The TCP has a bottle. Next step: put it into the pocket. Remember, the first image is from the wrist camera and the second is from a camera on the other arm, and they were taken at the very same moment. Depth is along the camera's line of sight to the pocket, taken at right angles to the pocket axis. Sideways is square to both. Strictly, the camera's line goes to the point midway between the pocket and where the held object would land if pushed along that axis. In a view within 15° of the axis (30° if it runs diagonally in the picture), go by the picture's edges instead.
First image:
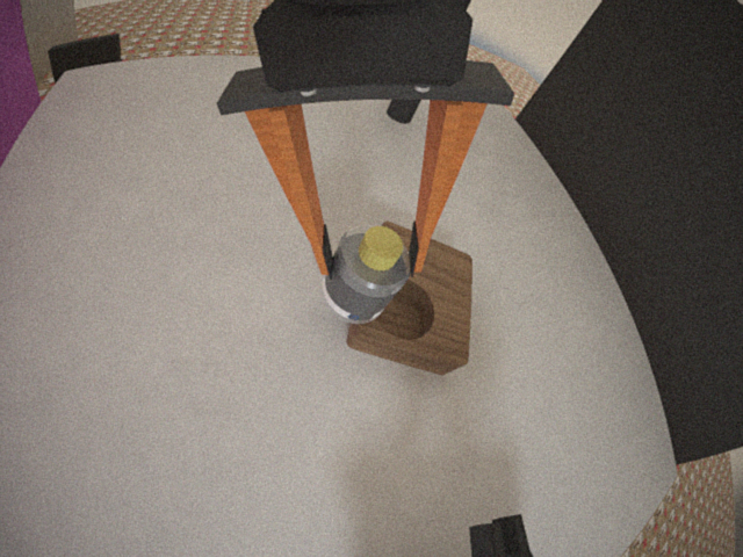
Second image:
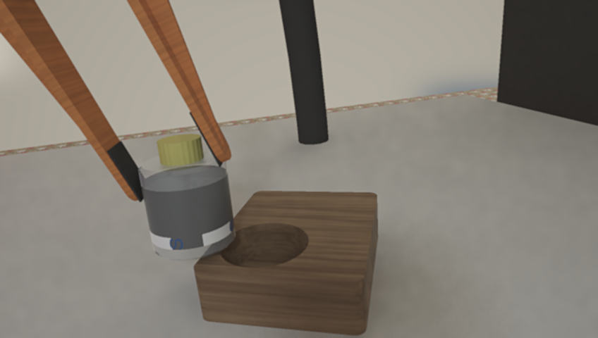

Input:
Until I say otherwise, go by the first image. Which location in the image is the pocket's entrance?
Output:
(404, 307)

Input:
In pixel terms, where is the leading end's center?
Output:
(352, 294)

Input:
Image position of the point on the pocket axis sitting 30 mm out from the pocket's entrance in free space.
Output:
(422, 289)

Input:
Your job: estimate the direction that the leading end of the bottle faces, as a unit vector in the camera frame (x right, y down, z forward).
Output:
[-0.32, 0.51, 0.79]

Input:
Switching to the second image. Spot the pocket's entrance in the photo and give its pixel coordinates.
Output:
(264, 243)

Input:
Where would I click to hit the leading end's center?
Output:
(195, 242)

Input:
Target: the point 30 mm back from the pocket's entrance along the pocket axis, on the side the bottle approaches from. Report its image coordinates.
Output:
(258, 195)

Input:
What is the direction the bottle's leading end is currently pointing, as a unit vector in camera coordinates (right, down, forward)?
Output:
[0.08, 0.96, 0.29]

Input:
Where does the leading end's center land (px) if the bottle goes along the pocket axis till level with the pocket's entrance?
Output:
(196, 244)

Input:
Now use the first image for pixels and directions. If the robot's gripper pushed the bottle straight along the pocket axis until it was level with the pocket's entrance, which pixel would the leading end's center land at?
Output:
(352, 295)

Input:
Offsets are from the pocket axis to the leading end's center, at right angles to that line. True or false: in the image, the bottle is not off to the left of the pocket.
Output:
False

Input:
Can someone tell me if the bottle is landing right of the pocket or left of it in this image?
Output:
It's landing left of it.

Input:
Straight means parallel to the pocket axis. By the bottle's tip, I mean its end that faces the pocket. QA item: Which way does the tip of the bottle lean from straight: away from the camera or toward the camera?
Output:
The tip leans 2° toward the camera.

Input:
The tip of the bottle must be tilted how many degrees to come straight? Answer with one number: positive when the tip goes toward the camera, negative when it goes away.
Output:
-2°
